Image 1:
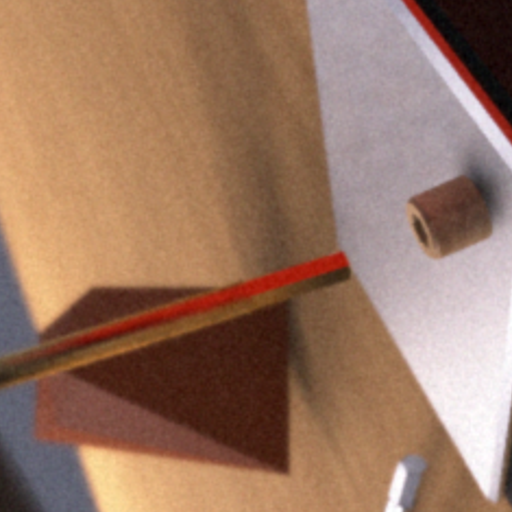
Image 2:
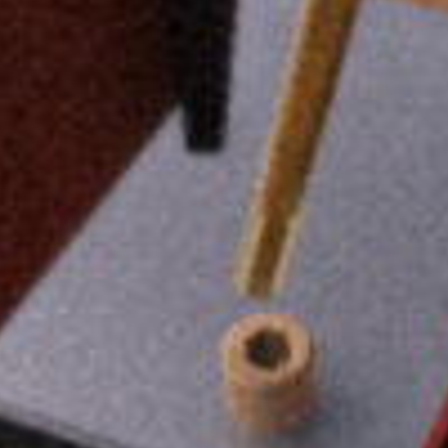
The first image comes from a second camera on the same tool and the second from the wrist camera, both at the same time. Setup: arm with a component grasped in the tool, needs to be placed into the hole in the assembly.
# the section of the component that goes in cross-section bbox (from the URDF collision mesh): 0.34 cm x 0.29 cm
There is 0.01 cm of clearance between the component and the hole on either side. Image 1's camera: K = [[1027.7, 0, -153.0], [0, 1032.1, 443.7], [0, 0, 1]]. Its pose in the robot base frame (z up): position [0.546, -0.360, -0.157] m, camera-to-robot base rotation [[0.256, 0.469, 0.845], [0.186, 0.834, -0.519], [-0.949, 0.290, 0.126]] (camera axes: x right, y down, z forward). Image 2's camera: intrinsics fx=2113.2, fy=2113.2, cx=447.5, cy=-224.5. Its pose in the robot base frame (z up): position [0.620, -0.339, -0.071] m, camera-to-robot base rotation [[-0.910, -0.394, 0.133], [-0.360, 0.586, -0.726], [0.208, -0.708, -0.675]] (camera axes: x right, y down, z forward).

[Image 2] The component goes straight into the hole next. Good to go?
Not yet. Swing the component's rear end 10.7° left and 6.3° away from the camera, pivoting on its tip. Twist it 21.5° clockwise, as seen from its rear end. Then guide it straight in.
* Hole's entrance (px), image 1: (419, 230)
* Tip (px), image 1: (345, 264)
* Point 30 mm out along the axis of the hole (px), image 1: (127, 356)
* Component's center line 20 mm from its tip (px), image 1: (149, 326)
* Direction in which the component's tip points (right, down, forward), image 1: [0.95, -0.29, -0.12]
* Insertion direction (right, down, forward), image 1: [0.87, -0.38, -0.30]
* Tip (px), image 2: (257, 282)
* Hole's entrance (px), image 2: (268, 348)
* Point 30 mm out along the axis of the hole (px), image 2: (246, 55)
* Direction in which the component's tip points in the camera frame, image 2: [-0.21, 0.70, 0.68]
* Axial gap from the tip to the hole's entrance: 7.1 mm
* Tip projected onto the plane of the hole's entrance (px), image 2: (262, 345)
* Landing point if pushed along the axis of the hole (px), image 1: (419, 232)

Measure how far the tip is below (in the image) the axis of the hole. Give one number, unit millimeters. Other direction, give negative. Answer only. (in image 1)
0.2

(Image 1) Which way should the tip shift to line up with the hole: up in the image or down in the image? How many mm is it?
0.2 mm up
